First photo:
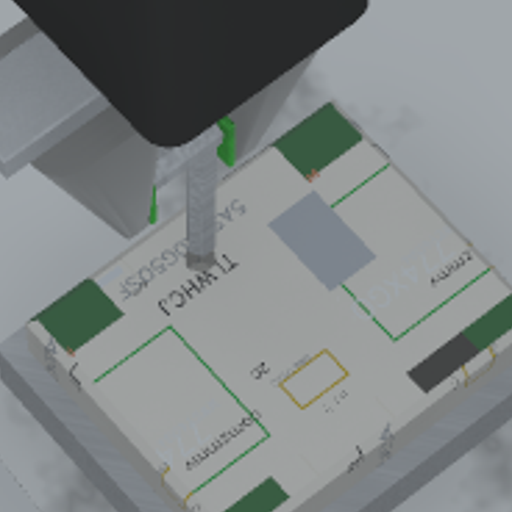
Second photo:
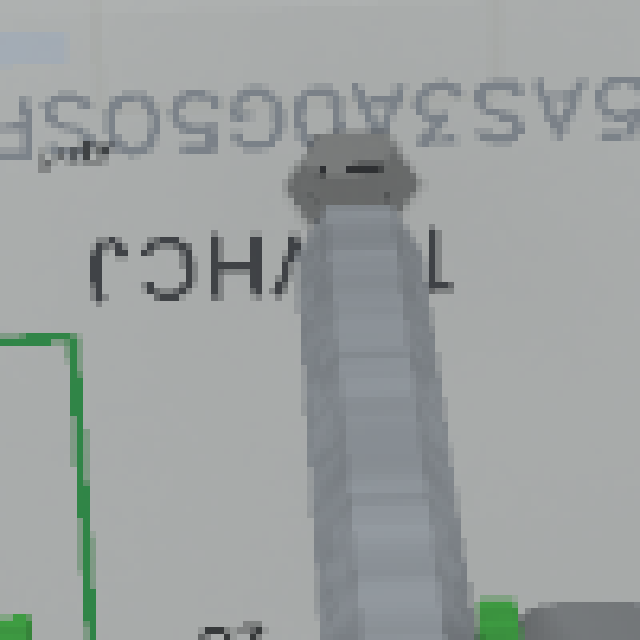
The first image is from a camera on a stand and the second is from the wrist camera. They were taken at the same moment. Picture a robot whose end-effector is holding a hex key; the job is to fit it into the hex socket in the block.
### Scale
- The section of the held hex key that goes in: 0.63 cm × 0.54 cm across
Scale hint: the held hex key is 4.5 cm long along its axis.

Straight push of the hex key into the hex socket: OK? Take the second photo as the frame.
Yes. It's lined up and straight, so push it straight in.
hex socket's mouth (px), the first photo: [200, 258]
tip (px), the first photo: [201, 244]
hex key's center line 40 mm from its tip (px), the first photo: [201, 142]
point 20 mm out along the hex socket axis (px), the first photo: [200, 210]
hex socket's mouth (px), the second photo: [352, 189]
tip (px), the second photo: [358, 250]
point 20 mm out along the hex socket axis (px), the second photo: [373, 387]
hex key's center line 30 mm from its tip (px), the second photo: [393, 592]
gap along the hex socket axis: 6 mm
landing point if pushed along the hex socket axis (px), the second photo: [353, 192]
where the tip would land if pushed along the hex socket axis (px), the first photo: [200, 258]
